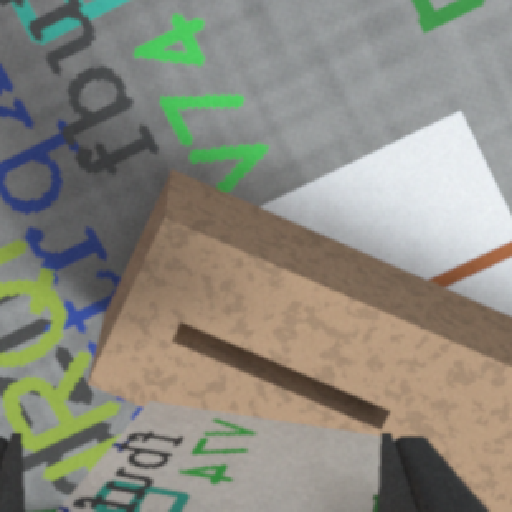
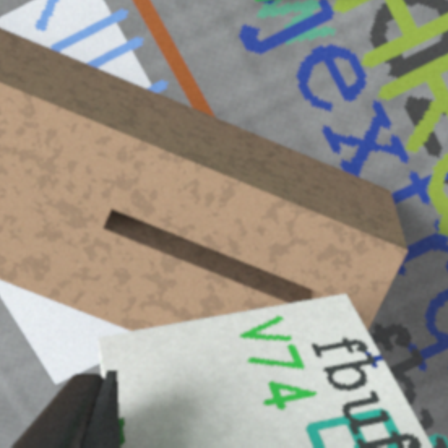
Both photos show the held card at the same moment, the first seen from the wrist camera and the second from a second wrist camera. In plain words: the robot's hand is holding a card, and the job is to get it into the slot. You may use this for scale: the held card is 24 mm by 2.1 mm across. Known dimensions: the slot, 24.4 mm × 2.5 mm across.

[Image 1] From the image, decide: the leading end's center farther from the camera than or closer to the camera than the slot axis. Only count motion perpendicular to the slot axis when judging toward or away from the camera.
Closer
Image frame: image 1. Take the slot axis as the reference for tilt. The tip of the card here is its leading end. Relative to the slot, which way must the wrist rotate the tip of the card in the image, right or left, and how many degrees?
Left, 15 degrees
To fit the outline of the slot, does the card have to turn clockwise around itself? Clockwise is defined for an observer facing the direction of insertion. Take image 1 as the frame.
Yes
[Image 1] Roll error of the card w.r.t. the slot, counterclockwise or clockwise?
Counterclockwise
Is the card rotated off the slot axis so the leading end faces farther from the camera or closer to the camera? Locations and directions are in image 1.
Farther
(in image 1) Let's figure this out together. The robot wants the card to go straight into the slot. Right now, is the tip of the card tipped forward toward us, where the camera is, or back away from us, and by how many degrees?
Back away from us, 9 degrees.
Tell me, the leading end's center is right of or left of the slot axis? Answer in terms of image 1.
Left
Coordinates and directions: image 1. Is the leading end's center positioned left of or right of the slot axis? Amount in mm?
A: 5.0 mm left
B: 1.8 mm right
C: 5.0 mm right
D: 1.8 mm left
D
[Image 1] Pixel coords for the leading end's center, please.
(269, 429)
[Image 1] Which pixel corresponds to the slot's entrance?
(281, 376)
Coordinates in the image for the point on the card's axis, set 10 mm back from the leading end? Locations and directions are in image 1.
(243, 480)
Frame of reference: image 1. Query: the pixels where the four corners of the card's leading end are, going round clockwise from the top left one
(150, 400), (399, 437), (398, 460), (149, 421)
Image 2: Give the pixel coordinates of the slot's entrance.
(213, 261)
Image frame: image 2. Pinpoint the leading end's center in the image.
(226, 322)
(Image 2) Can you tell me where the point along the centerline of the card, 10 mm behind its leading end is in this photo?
(252, 395)
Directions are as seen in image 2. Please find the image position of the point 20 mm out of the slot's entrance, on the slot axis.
(199, 373)
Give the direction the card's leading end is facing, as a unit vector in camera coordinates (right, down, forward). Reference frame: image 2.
[-0.29, -0.30, 0.91]
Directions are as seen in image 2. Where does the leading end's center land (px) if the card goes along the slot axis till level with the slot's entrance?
(231, 267)
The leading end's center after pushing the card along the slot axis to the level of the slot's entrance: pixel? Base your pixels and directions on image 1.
(264, 370)
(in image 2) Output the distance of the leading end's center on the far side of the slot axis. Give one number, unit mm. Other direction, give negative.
0.5
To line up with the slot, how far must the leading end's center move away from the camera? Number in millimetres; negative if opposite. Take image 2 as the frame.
-0.5
